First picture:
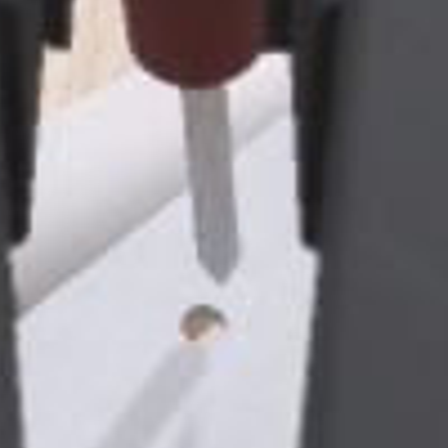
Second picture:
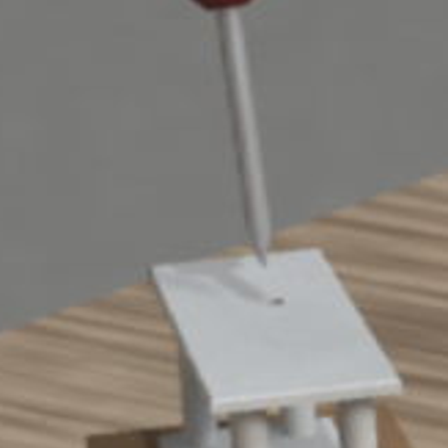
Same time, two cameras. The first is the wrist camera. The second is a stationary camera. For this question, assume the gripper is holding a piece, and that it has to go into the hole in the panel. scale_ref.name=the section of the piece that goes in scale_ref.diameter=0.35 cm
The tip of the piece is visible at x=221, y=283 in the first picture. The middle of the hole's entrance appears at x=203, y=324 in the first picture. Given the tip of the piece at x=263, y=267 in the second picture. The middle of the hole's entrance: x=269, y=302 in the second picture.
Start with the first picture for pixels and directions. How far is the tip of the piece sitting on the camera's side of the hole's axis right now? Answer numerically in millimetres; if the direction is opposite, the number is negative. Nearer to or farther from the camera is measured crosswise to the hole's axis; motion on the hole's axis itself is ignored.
-0.4
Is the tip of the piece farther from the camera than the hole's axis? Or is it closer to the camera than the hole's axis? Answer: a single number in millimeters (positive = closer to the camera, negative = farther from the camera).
-0.4
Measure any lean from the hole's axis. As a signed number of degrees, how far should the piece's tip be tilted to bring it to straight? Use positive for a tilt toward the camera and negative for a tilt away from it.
+9°
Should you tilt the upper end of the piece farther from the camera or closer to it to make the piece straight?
farther
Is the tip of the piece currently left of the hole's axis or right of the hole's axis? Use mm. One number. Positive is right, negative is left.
+1.2
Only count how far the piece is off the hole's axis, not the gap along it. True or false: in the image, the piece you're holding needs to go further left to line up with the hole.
True
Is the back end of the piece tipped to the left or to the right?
left
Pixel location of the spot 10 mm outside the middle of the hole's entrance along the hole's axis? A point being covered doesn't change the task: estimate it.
x=208, y=251
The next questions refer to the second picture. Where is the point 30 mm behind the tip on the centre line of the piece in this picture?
x=233, y=53
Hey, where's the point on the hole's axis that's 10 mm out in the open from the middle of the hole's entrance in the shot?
x=265, y=232
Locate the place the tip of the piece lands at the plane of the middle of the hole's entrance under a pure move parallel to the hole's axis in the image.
x=266, y=305
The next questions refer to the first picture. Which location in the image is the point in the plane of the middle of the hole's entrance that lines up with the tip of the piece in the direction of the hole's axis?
x=218, y=322
